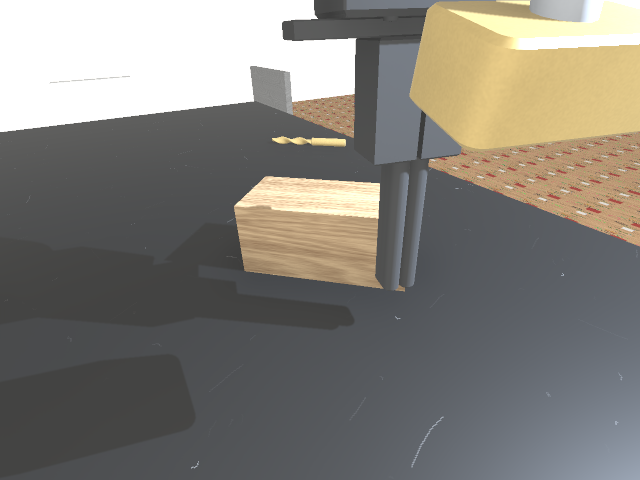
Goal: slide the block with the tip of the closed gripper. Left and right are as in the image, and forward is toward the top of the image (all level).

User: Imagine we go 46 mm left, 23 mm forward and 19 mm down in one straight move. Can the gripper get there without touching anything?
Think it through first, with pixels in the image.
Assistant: Path of the gripper's tip: (394, 281) to (311, 286)
Height above the table: 30 mm to 10 mm
Nothing is in the way.
Answer: Yes.
